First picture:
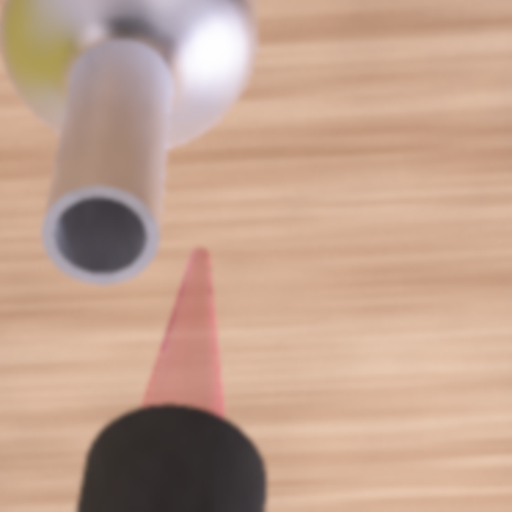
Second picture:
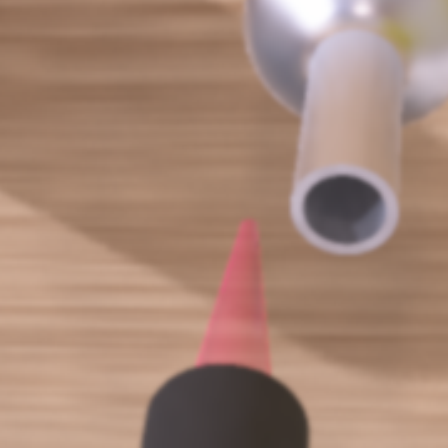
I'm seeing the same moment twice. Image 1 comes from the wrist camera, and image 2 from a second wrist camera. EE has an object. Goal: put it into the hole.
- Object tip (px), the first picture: [200, 254]
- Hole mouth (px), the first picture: [100, 236]
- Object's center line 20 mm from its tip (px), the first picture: [187, 370]
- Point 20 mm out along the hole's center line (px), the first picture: [85, 347]
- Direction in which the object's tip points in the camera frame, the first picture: [0.07, -0.38, 0.92]
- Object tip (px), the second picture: [249, 225]
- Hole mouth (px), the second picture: [344, 209]
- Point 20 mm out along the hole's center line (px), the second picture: [335, 312]
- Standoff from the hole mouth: 0.0039 m
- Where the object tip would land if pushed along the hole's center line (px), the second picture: [252, 207]
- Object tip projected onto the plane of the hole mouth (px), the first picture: [201, 233]
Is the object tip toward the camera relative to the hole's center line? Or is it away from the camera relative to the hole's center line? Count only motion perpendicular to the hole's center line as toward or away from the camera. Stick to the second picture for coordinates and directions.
Away
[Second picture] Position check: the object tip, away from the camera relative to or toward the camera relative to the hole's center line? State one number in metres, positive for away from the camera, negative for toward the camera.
+0.0017
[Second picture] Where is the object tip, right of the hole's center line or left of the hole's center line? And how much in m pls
Left, 0.0119 m
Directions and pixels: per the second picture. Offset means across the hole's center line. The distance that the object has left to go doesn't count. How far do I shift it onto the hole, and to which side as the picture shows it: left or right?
11.9 mm to the right
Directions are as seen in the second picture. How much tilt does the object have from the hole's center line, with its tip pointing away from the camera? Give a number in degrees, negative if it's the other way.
0
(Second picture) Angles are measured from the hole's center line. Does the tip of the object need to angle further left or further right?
Further right
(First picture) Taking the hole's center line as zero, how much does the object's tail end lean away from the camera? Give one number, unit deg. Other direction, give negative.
0
